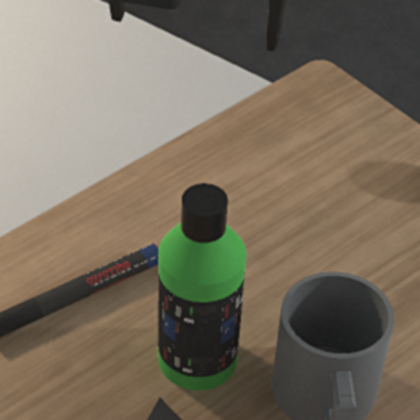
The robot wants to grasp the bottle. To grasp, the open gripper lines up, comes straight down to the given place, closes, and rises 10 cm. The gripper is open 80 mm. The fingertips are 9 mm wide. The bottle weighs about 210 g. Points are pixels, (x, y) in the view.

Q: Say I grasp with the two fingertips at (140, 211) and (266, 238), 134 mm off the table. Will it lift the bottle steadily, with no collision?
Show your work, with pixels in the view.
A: Way in: clear.
The fingers overlap it by 21 mm from their tips.
Width at the pads: 27 mm
Once gripped, the pads press on it head-on.
Weight: about 210 g
Center of mass: (200, 297), 1 mm horizontally from the middle of where it's gripped
The pads can hold that.
Answer: Yes.
